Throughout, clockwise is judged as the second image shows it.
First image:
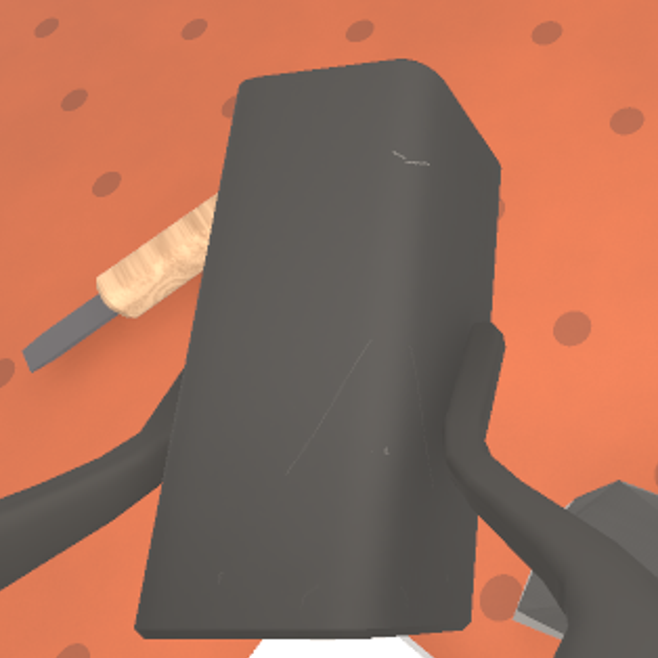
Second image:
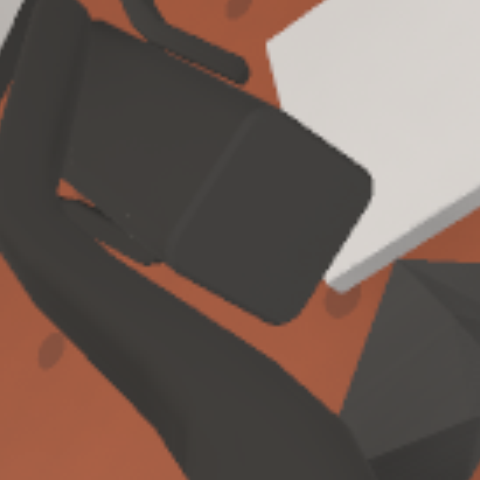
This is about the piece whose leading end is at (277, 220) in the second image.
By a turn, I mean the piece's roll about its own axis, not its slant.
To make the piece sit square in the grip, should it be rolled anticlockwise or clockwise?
Anticlockwise

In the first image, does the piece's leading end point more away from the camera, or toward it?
Away

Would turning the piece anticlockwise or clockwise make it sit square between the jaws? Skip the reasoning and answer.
Anticlockwise
